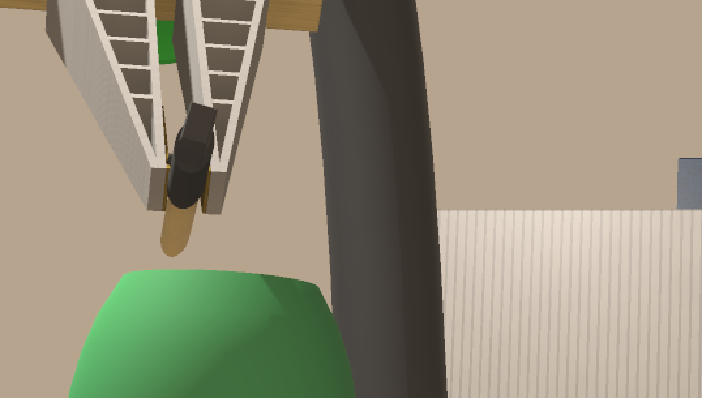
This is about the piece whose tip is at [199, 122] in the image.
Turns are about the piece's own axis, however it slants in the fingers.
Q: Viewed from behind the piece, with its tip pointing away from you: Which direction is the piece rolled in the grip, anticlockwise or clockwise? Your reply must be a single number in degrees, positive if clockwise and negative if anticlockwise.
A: -14

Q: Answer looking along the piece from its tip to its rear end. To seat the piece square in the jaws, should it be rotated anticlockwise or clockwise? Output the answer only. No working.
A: Anticlockwise

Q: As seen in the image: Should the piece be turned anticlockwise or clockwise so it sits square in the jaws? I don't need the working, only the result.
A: Anticlockwise

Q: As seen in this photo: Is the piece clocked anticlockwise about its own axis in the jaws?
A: No
